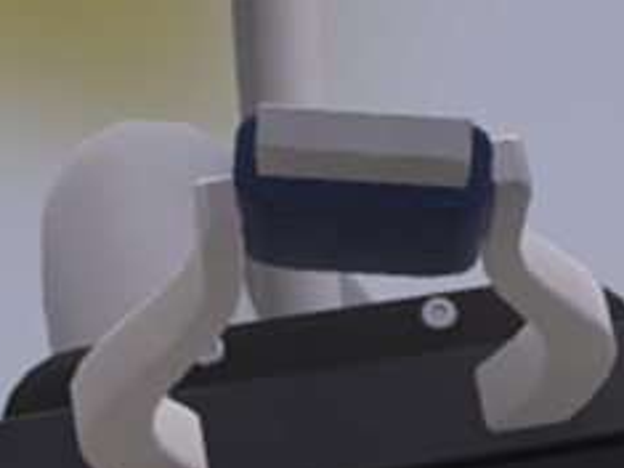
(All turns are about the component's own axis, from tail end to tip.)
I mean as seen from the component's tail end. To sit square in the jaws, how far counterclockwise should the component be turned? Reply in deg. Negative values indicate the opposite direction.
-13

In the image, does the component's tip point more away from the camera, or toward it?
toward

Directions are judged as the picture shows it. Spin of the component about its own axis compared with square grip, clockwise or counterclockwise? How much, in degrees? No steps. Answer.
clockwise, 13 deg
